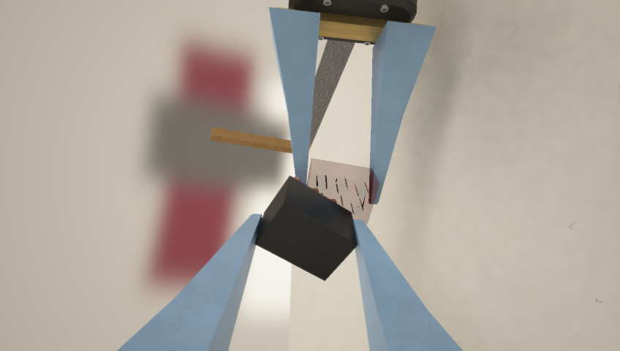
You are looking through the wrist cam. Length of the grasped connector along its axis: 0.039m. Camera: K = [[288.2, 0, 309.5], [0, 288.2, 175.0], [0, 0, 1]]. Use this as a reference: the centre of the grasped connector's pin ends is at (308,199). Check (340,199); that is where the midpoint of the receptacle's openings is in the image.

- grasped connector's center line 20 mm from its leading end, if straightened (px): (307,219)
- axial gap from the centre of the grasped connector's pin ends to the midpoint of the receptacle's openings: 6 mm
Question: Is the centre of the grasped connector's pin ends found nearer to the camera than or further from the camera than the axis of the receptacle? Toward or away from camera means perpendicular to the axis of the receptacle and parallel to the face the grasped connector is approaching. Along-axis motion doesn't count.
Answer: nearer
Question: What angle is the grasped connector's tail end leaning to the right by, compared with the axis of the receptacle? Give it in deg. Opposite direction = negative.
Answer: -0.1
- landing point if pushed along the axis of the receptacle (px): (308,194)
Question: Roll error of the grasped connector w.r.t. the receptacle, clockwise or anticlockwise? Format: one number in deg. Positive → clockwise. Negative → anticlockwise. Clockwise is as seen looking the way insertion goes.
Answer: 23.6
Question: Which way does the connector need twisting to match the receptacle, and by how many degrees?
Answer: Counterclockwise, 23.6°
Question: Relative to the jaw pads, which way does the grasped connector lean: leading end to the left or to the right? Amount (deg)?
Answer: left, 0.2°
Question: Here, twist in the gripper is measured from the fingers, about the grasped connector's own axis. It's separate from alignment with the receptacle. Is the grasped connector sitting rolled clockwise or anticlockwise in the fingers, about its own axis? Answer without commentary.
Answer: clockwise
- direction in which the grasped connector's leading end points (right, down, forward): [0.02, -0.41, 0.91]
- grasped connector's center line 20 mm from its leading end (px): (307,219)
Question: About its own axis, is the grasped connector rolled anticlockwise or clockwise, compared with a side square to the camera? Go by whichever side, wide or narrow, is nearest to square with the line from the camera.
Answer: clockwise
